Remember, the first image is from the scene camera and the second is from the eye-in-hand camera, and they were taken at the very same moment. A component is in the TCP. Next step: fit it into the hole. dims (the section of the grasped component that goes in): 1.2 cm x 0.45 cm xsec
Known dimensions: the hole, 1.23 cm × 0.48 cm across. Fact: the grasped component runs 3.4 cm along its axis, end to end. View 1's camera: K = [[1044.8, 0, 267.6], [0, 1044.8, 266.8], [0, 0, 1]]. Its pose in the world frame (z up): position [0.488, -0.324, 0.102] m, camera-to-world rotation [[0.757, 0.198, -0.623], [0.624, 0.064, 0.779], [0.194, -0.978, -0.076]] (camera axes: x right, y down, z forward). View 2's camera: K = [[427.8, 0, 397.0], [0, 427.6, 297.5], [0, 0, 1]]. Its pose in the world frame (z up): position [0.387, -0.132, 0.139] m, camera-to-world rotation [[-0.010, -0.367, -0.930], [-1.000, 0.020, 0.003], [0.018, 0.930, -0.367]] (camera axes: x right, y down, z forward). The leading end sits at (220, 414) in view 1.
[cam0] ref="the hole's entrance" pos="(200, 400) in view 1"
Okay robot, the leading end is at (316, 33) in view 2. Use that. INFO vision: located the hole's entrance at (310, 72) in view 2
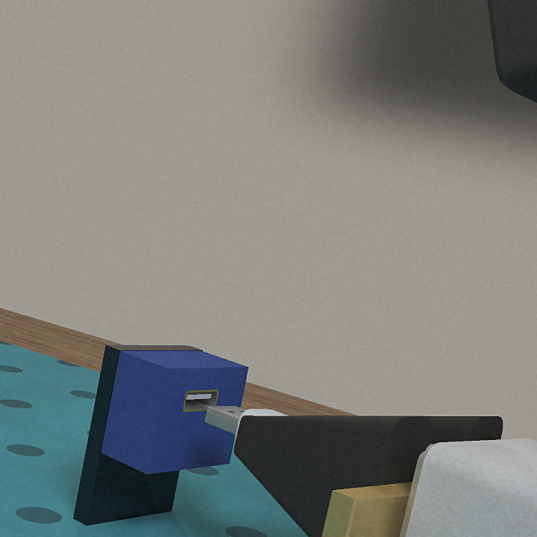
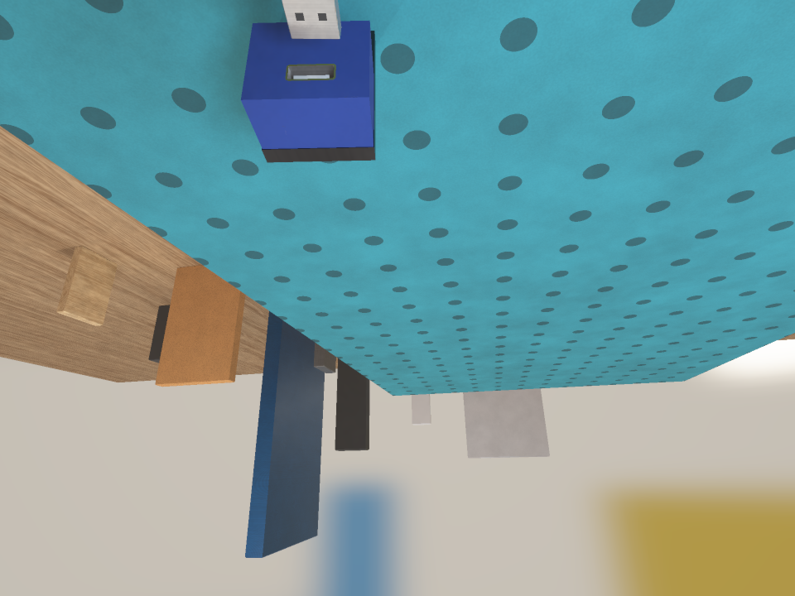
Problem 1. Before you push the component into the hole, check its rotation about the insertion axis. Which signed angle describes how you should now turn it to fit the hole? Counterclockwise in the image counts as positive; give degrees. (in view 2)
+3°
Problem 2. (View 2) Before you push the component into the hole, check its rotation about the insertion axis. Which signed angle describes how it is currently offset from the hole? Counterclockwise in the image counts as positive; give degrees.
-3°
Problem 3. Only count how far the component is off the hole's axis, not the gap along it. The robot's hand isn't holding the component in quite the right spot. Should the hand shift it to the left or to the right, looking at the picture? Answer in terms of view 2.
It should shift it to the left.
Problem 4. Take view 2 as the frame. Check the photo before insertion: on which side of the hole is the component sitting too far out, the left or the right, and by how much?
The right, 4 mm
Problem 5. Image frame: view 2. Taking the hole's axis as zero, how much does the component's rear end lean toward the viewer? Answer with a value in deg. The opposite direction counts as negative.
0
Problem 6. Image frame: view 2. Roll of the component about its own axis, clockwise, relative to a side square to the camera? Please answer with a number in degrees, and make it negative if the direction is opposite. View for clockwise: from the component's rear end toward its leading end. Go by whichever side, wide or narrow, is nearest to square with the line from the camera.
13
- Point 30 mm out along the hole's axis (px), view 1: (284, 432)
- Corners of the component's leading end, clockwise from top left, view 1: (207, 405), (236, 405), (232, 422), (203, 422)
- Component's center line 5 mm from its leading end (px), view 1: (234, 419)
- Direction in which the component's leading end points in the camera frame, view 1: [-0.76, -0.20, 0.62]
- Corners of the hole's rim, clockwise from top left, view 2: (288, 66), (334, 65), (333, 78), (287, 79)
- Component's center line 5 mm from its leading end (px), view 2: (312, 13)
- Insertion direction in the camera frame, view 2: [0.01, 0.37, 0.93]
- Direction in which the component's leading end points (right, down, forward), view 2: [0.01, 0.37, 0.93]
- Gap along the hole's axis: 11 mm
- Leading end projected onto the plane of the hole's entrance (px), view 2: (324, 70)
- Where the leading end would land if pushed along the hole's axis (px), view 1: (191, 402)
